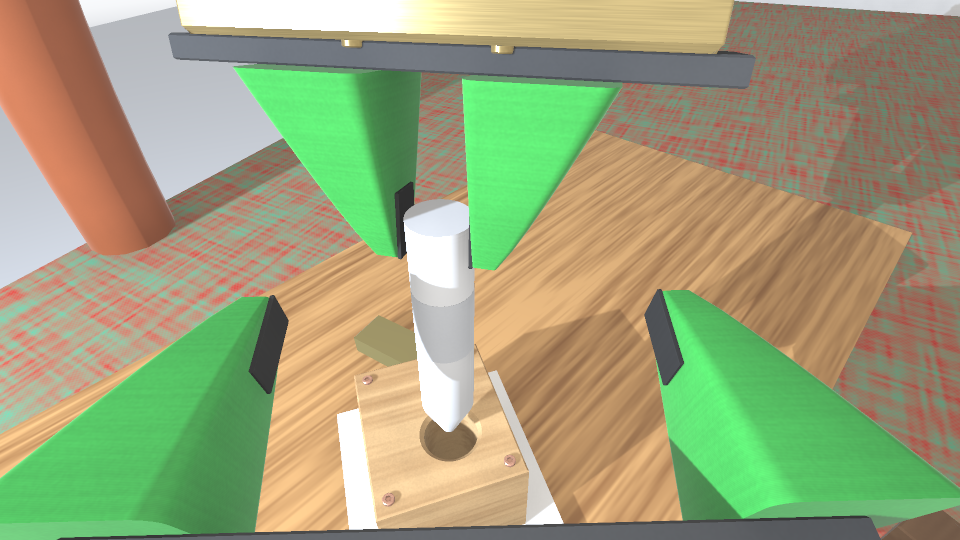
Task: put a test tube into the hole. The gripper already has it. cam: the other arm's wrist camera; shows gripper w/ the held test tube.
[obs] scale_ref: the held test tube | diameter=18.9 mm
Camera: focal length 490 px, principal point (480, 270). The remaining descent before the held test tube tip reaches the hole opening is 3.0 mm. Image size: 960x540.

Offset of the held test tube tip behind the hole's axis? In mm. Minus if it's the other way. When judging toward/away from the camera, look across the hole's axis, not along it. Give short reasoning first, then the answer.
Leading end at (449, 426), hole at (450, 432)
Gap along the axis ≈ 3.0 mm
Pushed straight in, it lands at (449, 431)
Its miss has a component of 1.1 px away from the viewer
Scale that way ≈ 2.27 px/mm
Offset = 1.1 / 2.27 = 0.5 mm
Answer: 0.5

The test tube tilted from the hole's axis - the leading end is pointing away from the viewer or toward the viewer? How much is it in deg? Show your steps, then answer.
Leading end at (449, 426)
50 mm back along its center line: (444, 335)
If it were straight, that would be at (438, 339)
The difference has a component of 2.6 px away from the viewer
At about 2.29 px/mm, that's 2.6 / 2.29 = 1.1 mm
Its back end leans asin(1.1 / 50) = 1° that way, so its leading end points toward the viewer
Answer: 1° toward

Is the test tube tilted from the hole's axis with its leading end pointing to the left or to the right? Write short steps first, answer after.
Leading end at (449, 426)
50 mm back along its center line: (444, 335)
If it were straight, that would be at (438, 339)
The difference has a component of 6.8 px to the right
At about 3.12 px/mm, that's 6.8 / 3.12 = 2.2 mm
Its back end leans asin(2.2 / 50) = 3° that way, so its leading end points to the left
Answer: left

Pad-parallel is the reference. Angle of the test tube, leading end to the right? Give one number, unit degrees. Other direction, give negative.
-2
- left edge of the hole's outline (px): (423, 436)
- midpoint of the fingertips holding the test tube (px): (440, 256)
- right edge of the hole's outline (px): (477, 428)
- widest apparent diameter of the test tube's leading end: 12 px
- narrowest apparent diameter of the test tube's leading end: 11 px
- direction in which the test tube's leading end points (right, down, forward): [-0.01, 0.79, 0.62]
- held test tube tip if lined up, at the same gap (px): (450, 427)
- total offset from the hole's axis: 0.6 mm
